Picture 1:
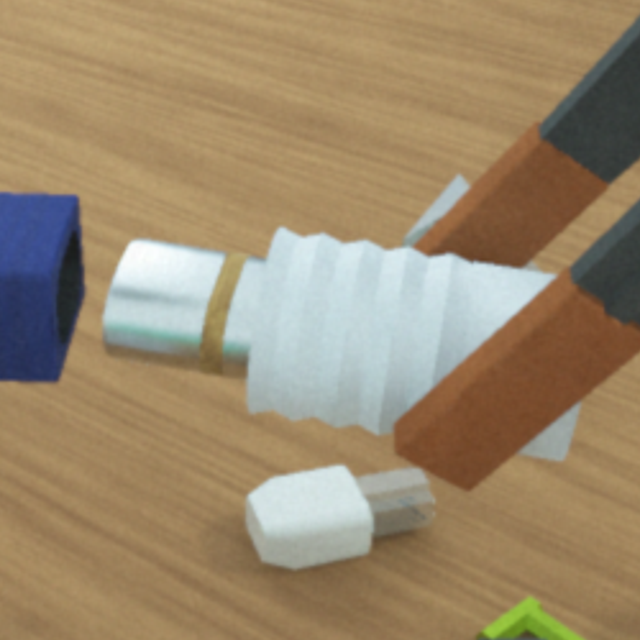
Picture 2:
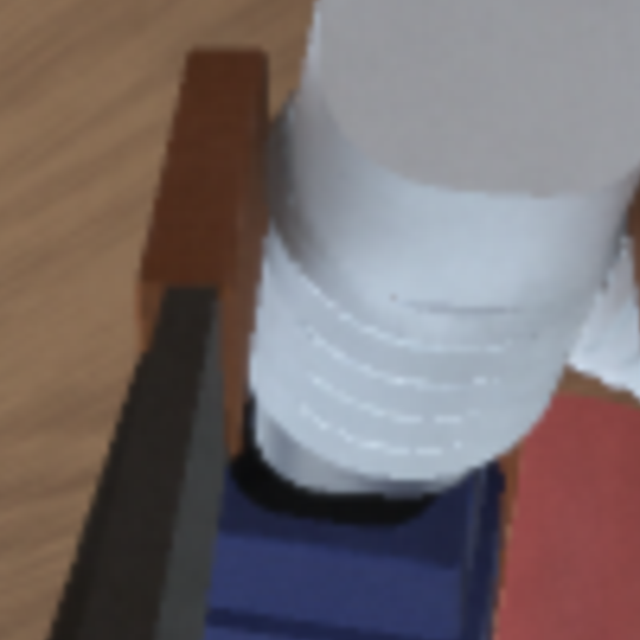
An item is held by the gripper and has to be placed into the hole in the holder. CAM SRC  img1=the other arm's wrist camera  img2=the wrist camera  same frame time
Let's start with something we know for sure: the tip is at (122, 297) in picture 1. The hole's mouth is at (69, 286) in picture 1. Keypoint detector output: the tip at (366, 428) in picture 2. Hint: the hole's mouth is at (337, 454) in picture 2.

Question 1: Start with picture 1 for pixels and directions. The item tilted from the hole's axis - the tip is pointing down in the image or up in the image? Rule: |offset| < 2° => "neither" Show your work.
Tip at (122, 297)
50 mm back along its center line: (454, 351)
If it were straight, that would be at (456, 308)
The difference has a component of 42.1 px down in the image
At about 6.77 px/mm, that's 42.1 / 6.77 = 6.2 mm
Its tail end leans asin(6.2 / 50) = 7° that way, so its tip points up in the image
Answer: Up
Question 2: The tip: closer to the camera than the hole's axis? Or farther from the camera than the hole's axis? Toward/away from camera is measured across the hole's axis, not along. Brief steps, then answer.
Picture 1: tip at (122, 297), hole at (69, 286)
Picture 2: tip at (366, 428), hole at (337, 454)
Let g be the gap along the axis, d the offset away from picture 1's camera, and s the offset downward in picture 1
s ≈ 1.3 mm
In picture 1 it looks 7.8 mm out along the axis: 0.99 g + 0.17 d = 7.8
In picture 2 it looks 2.9 mm across the axis (right is positive): -0.69 d + 0.73 s = 2.9
Solving: g = 8.4 mm, d = -2.8 mm
Answer: Closer
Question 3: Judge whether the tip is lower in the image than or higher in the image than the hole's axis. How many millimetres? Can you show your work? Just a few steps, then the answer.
Tip at (122, 297), hole at (69, 286)
Gap along the axis ≈ 8.4 mm
Pushed straight in, it lands at (65, 295)
Its miss has a component of 8.8 px down in the image
Scale that way ≈ 6.64 px/mm
Offset = 8.8 / 6.64 = 1.3 mm
Answer: 1.3 mm lower
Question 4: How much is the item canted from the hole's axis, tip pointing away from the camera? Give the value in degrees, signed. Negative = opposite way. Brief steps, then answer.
If it were straight, the item would be seen about 82° from end-on
It's seen about 77° from end-on
Its tail end leans 82 - 77 = 5° closer to the camera, so its tip points farther from the camera
Answer: 5
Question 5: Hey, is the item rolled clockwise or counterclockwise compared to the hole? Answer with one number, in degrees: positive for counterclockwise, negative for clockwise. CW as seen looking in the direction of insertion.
9
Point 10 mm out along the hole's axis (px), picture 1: (135, 288)
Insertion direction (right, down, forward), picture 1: [-1.00, -0.03, 0.00]
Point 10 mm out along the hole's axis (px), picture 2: (333, 414)
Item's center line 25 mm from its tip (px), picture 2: (405, 310)
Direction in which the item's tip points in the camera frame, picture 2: [-0.16, 0.54, 0.83]
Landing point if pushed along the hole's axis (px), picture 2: (369, 461)
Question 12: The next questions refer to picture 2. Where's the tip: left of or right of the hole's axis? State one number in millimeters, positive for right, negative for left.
2.9
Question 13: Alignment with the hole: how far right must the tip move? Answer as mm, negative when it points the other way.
-2.9
